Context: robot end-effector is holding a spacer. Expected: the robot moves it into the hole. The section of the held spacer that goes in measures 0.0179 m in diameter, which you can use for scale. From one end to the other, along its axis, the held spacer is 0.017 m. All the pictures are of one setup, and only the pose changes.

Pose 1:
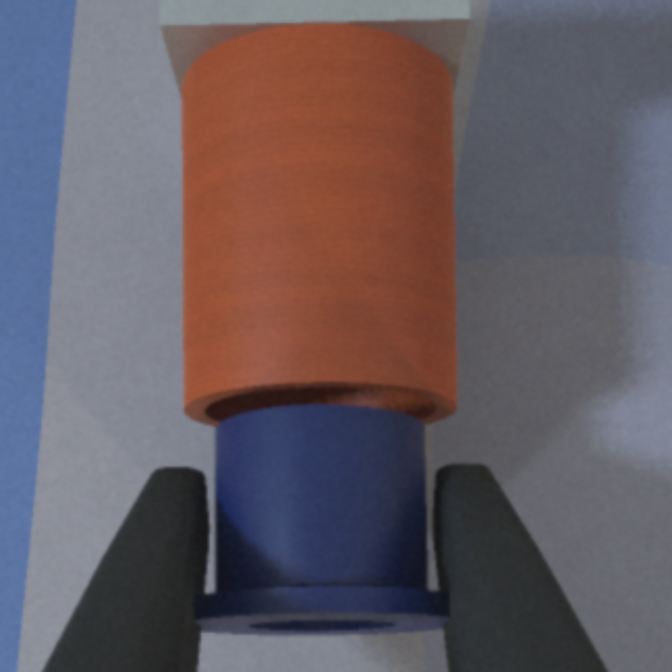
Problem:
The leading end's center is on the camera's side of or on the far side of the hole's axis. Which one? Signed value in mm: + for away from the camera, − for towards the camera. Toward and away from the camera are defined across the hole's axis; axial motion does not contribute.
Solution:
0
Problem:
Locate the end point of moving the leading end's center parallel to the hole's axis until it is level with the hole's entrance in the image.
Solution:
(319, 412)

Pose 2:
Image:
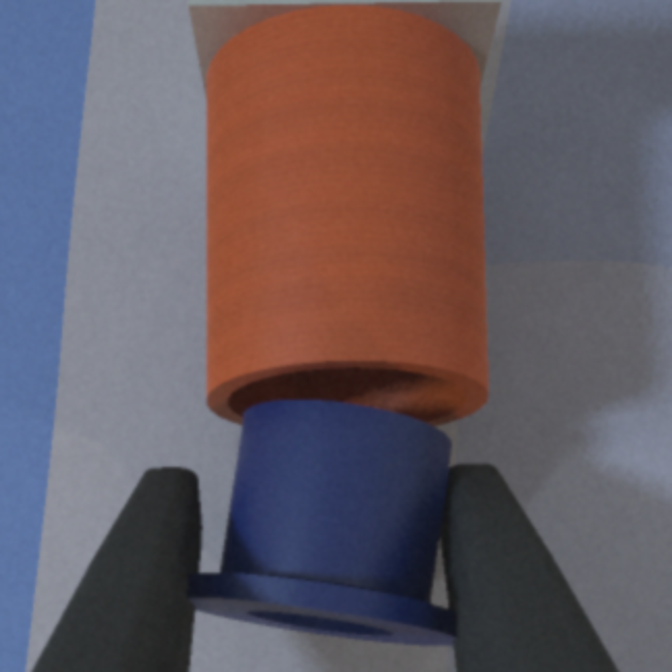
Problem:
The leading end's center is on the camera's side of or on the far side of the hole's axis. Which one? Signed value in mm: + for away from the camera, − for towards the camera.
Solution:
3
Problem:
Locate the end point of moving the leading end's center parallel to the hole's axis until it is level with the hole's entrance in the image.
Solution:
(347, 412)

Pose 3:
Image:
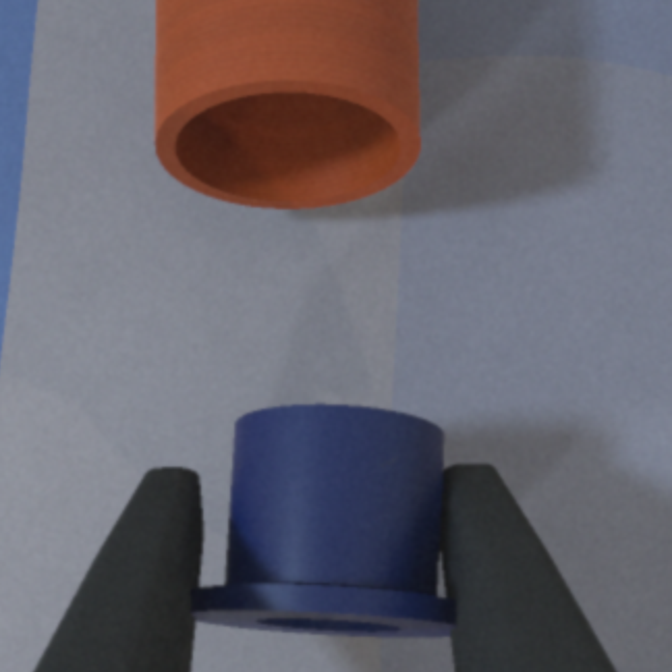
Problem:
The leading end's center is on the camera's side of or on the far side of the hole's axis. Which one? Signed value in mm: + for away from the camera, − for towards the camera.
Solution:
0
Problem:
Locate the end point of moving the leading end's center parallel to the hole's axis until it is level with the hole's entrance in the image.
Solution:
(335, 150)

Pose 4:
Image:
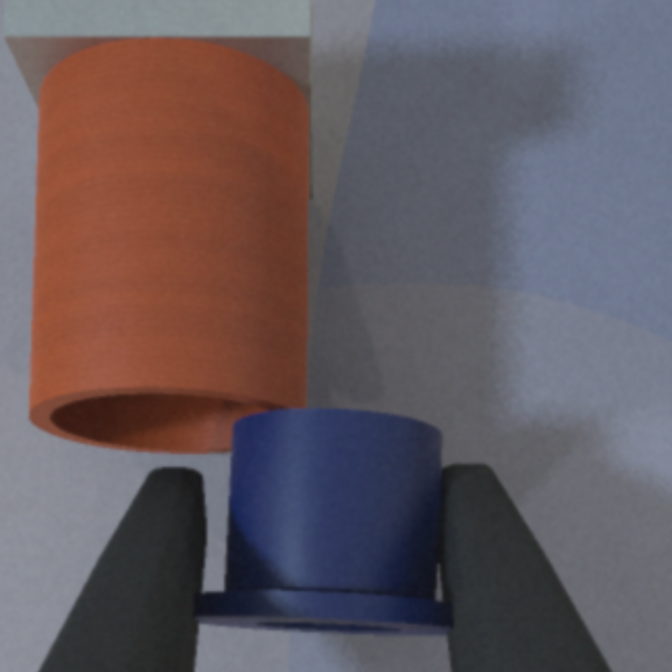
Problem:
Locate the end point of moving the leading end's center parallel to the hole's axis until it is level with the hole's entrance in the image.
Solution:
(337, 427)

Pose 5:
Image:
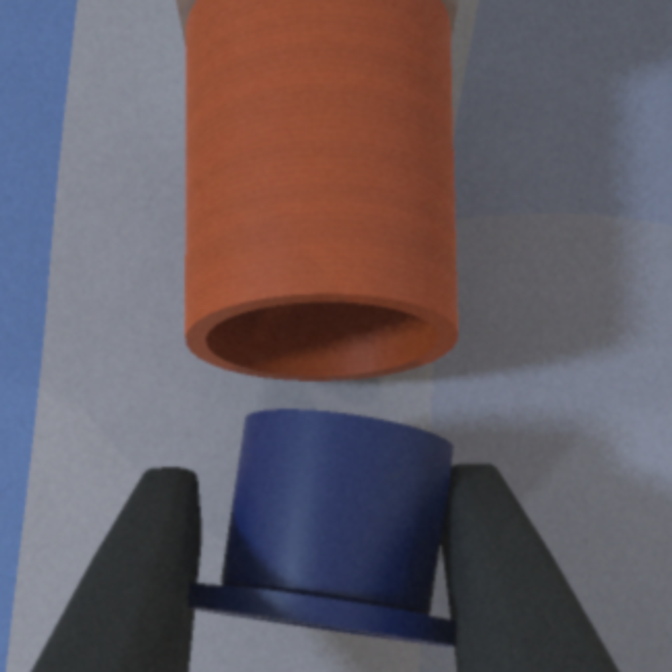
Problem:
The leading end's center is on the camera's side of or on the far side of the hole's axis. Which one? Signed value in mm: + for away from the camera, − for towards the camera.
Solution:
0
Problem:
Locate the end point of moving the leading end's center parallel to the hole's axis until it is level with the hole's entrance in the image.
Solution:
(347, 343)

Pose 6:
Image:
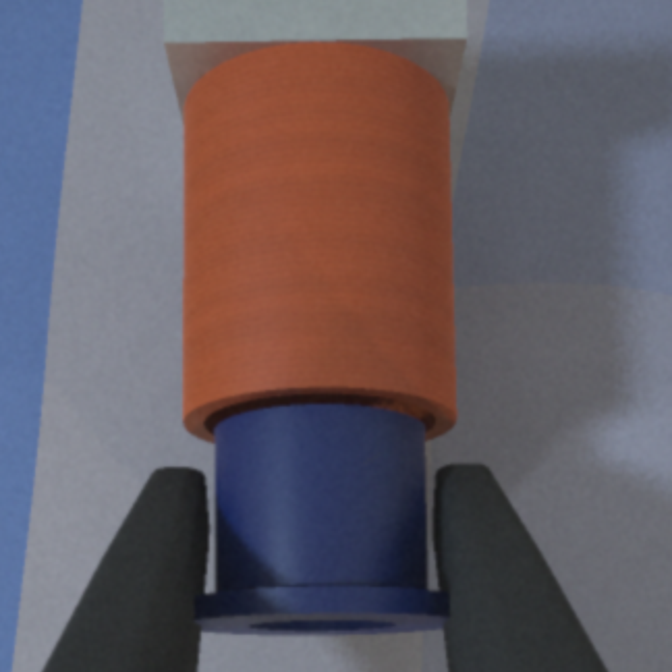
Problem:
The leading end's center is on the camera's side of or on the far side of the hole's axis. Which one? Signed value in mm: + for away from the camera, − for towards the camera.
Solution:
0
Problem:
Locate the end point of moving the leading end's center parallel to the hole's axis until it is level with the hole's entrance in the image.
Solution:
(319, 425)

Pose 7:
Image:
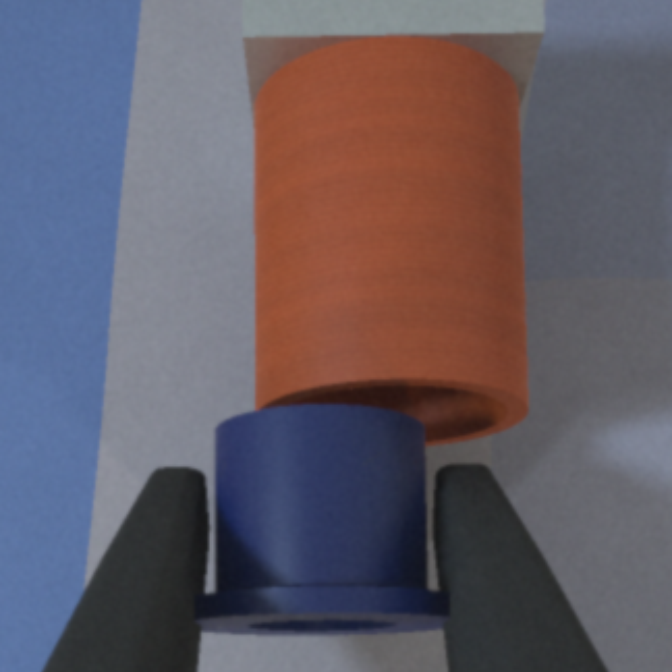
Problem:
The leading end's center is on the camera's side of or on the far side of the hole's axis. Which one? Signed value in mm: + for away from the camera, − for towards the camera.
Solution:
-1
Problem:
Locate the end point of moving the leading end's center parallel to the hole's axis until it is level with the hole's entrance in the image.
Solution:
(319, 417)

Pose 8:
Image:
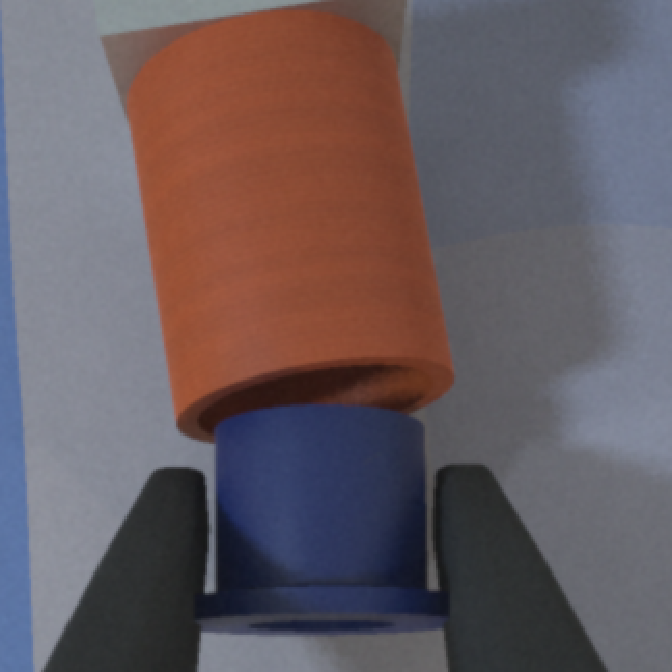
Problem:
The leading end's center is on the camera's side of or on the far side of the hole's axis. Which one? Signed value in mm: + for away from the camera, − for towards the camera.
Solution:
3
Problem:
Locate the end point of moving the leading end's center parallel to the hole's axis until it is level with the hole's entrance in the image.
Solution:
(316, 415)
